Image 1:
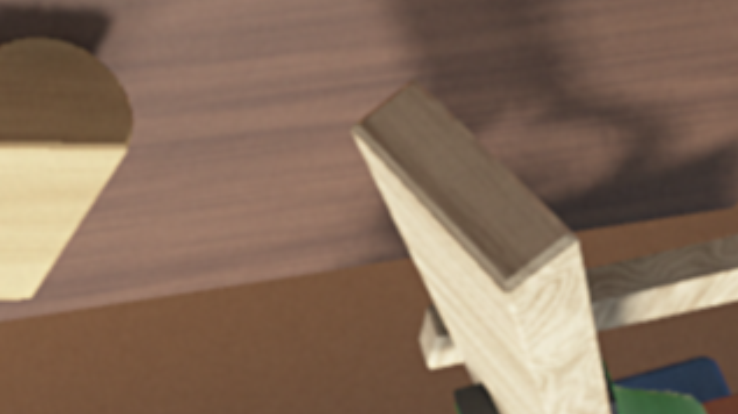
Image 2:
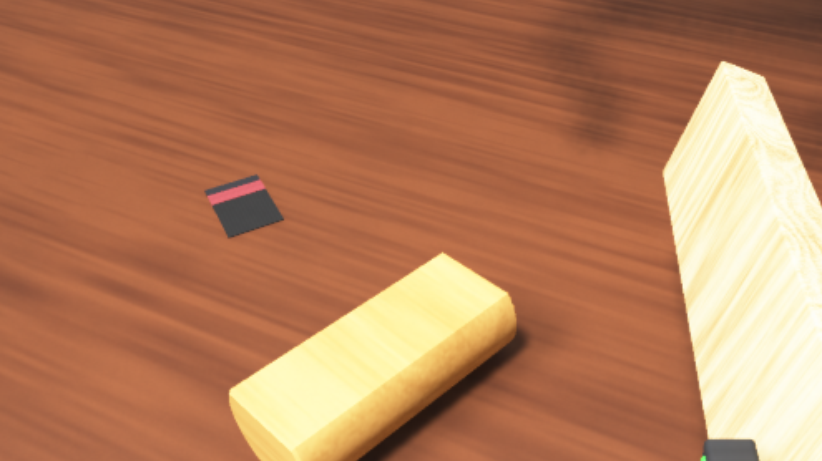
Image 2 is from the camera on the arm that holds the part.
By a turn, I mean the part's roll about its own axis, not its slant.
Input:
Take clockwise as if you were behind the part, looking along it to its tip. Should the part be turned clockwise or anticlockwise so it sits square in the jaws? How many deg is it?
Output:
22° anticlockwise

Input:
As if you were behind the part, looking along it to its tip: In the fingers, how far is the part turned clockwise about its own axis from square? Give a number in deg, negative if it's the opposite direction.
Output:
22

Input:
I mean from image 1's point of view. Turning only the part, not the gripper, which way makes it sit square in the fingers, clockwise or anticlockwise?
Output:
Clockwise

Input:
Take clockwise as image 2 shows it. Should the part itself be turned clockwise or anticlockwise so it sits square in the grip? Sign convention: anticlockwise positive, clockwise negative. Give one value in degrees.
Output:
22

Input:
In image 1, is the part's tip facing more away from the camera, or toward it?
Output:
Toward
